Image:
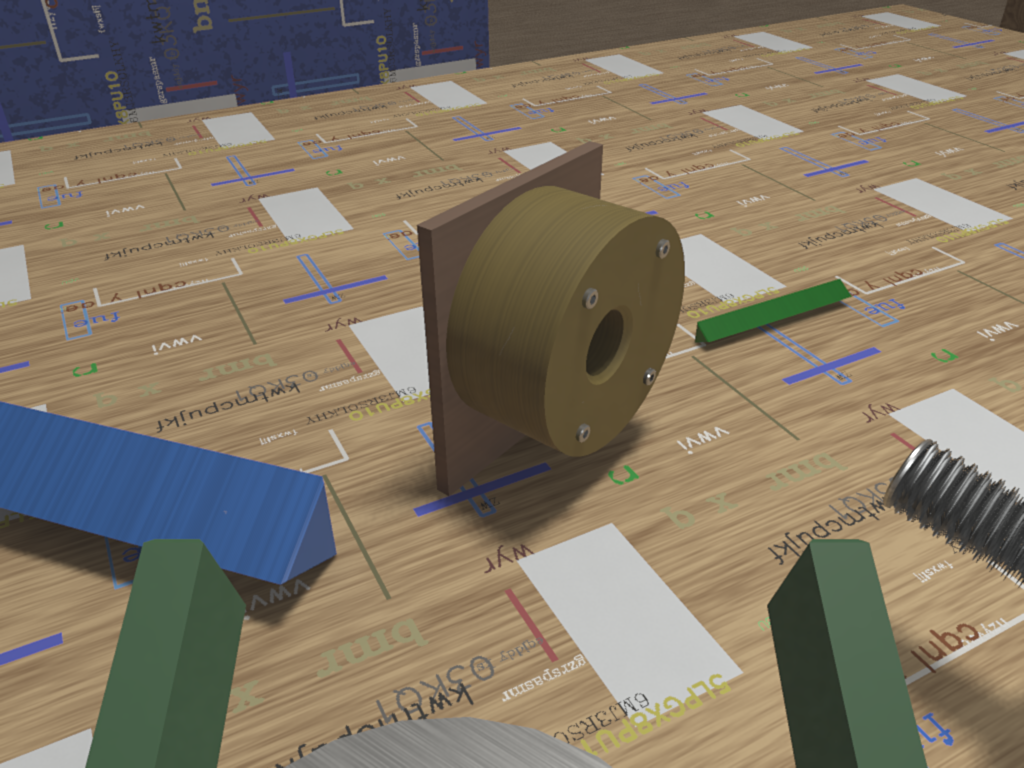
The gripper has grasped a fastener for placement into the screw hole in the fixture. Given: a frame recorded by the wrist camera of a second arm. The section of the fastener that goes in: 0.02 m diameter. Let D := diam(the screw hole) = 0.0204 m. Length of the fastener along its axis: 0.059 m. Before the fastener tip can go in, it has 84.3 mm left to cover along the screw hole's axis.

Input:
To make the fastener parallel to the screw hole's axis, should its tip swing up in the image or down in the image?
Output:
down
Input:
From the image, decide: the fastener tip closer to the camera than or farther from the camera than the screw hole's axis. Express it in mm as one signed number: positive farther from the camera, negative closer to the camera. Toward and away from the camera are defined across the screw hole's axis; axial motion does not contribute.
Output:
+2.1
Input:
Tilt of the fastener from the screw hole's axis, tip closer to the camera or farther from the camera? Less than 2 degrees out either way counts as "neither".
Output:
farther
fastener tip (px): (905, 471)
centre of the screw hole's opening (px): (610, 345)
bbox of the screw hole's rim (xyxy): [589, 311, 629, 378]
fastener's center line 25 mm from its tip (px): (1009, 532)
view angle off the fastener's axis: 80 degrees
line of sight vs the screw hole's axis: 64 degrees
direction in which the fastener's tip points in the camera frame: [-0.68, -0.50, 0.54]
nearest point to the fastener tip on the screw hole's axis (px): (907, 463)
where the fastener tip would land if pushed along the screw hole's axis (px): (610, 352)
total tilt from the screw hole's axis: 10 degrees
